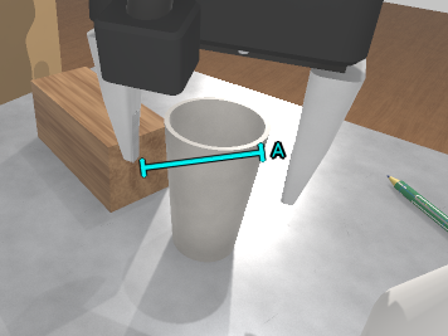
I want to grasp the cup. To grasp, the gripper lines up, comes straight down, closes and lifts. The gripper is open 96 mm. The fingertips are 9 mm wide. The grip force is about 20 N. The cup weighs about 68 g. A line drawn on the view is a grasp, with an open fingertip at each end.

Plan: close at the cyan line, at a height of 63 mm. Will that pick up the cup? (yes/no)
yes
